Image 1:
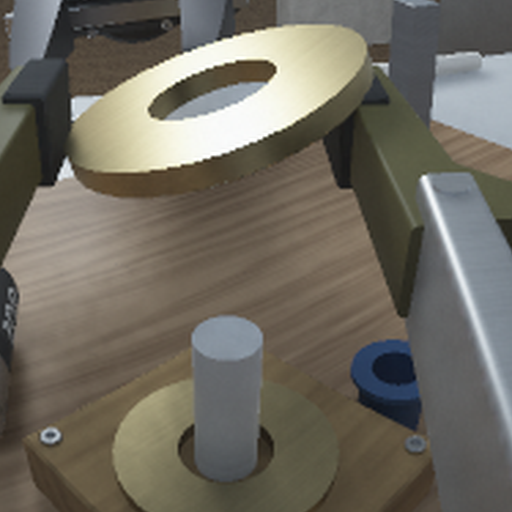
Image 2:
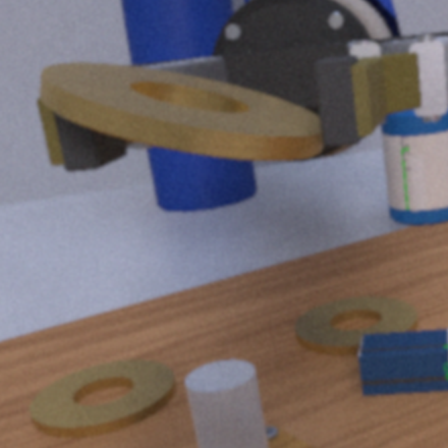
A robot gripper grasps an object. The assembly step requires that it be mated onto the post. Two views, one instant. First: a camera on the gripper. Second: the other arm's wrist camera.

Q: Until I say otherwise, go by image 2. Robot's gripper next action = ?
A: Tilt the object's tail end 18° left and 5° away from the camera, pivoting on its leading end. Shift the object 2.8 mm left and 3.8 mm towards the camera. Then guide it straight on.
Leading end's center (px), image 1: x=220, y=111
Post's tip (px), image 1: x=227, y=337
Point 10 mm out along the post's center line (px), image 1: x=227, y=300
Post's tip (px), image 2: x=220, y=375
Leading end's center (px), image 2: x=187, y=120
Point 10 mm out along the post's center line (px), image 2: x=212, y=332
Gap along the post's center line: 53.4 mm
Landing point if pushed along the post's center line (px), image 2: x=232, y=365
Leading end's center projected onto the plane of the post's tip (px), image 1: x=219, y=351
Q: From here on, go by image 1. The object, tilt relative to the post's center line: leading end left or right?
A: Right
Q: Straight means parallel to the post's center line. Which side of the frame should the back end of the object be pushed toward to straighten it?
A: Right
